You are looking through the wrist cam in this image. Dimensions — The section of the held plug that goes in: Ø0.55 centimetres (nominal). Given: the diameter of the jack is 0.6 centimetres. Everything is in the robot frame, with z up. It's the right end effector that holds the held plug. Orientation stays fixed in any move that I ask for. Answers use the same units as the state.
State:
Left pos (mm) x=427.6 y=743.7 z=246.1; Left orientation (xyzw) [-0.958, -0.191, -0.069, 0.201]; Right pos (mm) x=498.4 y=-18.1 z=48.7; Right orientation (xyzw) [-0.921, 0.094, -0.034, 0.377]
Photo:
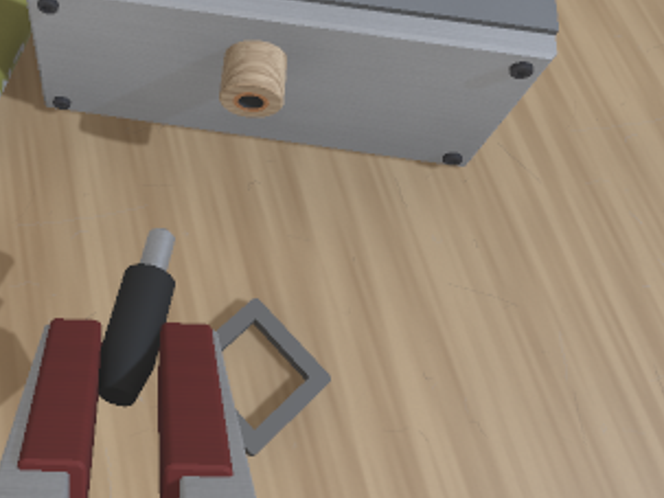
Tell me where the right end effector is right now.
x=498.4 y=-18.1 z=48.7
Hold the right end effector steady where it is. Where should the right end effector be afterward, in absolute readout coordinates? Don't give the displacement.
x=498.4 y=-18.1 z=48.7
